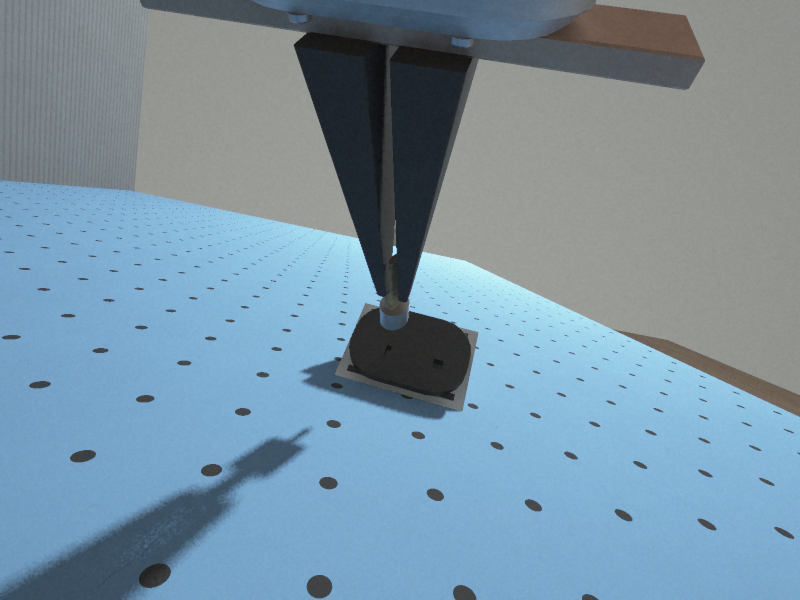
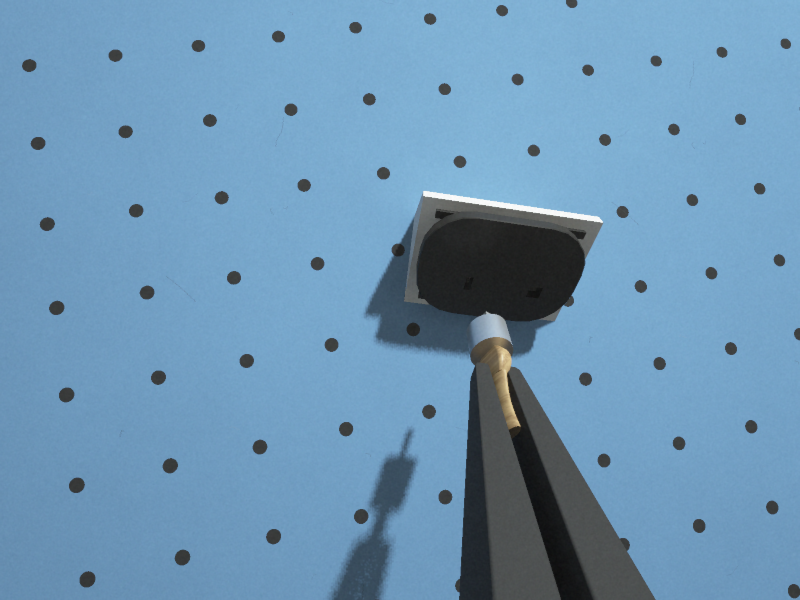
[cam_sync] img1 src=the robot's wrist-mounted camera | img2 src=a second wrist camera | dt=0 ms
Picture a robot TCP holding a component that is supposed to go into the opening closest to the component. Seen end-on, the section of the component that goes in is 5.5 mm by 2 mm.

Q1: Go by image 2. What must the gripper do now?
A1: Twist the component 21.7 degrees counterclockwise, as seen from its tail end. Move the component 3.0 mm left. Then guide it straight in.
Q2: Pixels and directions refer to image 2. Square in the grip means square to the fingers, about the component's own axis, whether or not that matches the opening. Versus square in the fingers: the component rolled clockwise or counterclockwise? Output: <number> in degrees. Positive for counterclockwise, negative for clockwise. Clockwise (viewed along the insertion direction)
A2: -21.7
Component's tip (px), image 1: [393, 326]
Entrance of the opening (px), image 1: [387, 350]
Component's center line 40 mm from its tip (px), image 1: [395, 273]
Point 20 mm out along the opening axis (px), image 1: [387, 331]
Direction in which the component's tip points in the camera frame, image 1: [-0.03, 0.61, 0.80]
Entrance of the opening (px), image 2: [468, 283]
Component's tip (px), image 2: [483, 317]
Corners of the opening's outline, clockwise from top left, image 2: [466, 276], [473, 277], [469, 290], [463, 289]
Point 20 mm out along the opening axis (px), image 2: [474, 314]
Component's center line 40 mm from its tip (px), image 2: [503, 406]
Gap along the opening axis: 23.2 mm
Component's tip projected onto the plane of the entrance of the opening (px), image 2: [475, 281]
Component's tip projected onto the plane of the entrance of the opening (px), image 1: [393, 349]
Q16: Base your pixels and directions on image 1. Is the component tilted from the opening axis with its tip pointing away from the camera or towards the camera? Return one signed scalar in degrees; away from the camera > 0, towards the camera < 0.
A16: -1.0
